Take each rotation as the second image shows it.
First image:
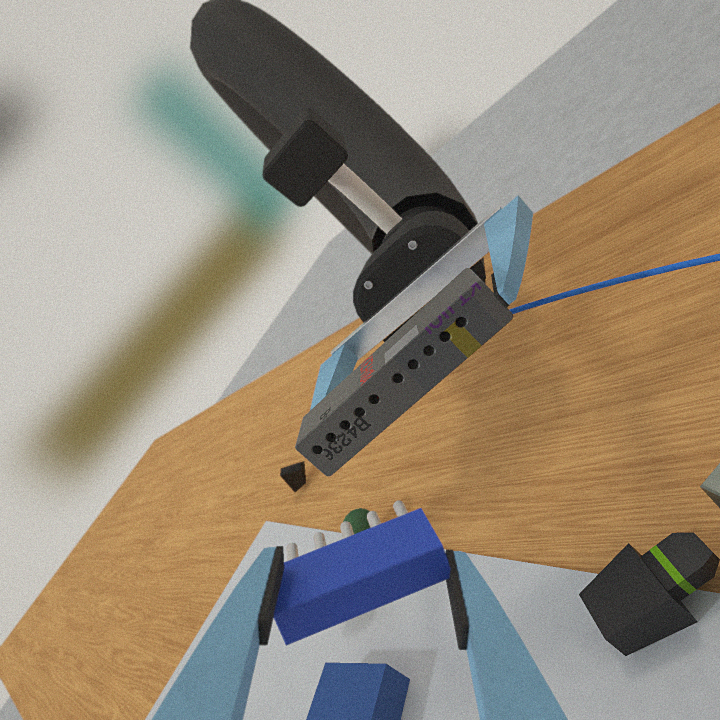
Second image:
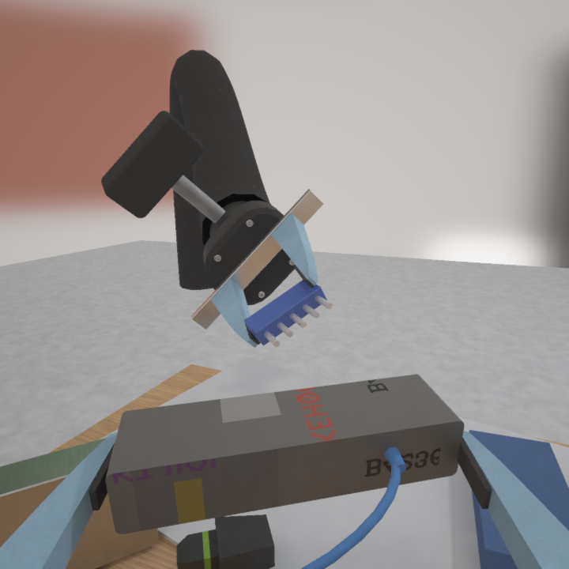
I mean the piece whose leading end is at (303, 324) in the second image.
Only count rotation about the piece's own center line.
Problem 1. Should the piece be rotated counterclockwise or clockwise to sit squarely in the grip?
Counterclockwise
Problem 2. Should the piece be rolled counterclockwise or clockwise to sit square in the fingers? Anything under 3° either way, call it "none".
Counterclockwise
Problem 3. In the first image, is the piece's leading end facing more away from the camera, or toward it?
Away
